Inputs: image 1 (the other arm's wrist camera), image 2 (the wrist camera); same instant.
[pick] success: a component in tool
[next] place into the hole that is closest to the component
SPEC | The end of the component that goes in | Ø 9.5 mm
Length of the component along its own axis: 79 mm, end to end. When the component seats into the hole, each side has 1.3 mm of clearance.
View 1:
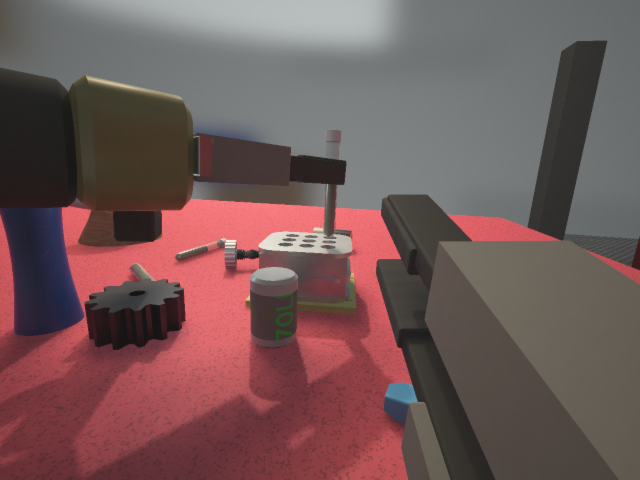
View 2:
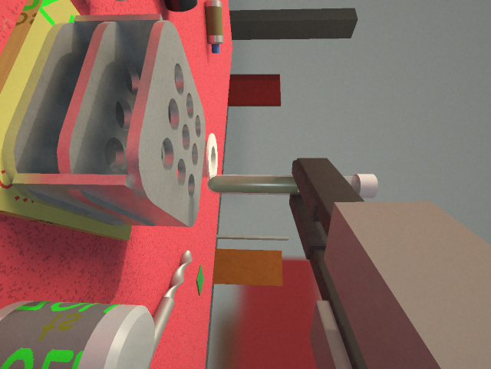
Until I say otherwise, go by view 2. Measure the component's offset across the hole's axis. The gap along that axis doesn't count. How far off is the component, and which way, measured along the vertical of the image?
1 mm toward the top
